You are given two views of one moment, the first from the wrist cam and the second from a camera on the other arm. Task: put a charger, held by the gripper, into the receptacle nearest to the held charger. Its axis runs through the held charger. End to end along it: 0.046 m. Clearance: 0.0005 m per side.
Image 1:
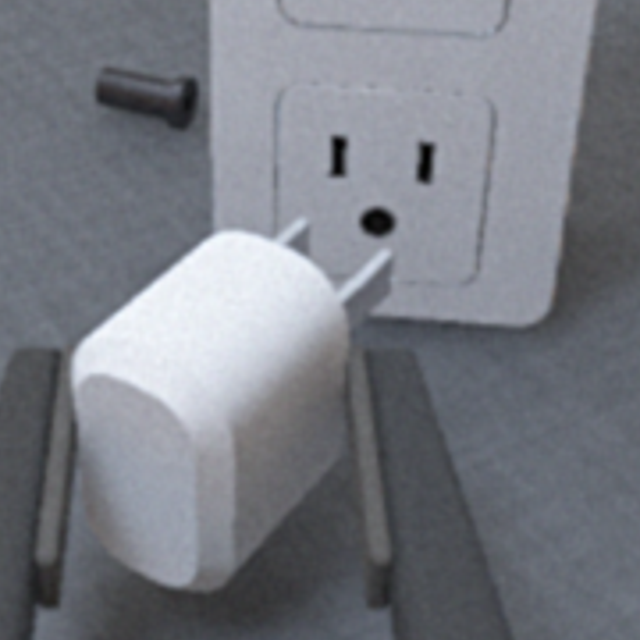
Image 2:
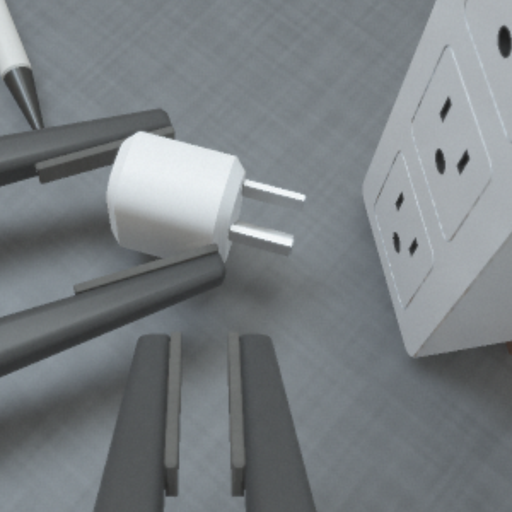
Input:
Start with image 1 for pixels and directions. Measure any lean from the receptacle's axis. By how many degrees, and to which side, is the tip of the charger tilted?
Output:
27° to the right

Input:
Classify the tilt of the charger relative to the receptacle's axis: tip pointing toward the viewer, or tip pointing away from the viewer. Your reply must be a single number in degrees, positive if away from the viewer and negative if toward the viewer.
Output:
-2

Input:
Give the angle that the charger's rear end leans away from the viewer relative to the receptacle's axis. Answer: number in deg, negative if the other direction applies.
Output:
2

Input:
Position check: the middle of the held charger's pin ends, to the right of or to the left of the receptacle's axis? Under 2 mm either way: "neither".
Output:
Left

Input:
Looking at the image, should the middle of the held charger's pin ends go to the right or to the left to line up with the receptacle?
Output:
Right

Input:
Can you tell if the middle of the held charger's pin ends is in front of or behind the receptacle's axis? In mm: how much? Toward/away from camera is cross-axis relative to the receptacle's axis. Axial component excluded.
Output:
In front, 1.5 mm

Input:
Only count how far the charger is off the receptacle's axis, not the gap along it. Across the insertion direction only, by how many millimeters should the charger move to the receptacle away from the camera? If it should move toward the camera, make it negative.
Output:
+1.5 mm

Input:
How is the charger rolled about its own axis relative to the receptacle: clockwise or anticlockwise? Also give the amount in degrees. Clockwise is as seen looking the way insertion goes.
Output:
0°
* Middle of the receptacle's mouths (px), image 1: (379, 189)
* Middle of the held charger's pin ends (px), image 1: (345, 284)
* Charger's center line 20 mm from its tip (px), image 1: (263, 362)
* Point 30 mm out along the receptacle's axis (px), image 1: (368, 309)
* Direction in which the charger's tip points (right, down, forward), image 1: [0.57, -0.47, 0.67]
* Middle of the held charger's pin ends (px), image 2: (295, 235)
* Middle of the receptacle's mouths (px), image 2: (401, 233)
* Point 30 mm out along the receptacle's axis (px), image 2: (286, 251)
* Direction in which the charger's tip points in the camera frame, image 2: [0.96, 0.26, -0.08]
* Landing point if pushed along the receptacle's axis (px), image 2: (399, 218)
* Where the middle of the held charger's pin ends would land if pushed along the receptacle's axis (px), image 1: (357, 178)

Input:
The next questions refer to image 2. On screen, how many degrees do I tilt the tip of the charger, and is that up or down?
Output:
24°, up

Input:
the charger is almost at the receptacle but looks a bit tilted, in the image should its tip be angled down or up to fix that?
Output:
its tip should be angled up.

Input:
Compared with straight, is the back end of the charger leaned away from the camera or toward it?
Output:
Away from the camera

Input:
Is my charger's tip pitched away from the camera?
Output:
No.
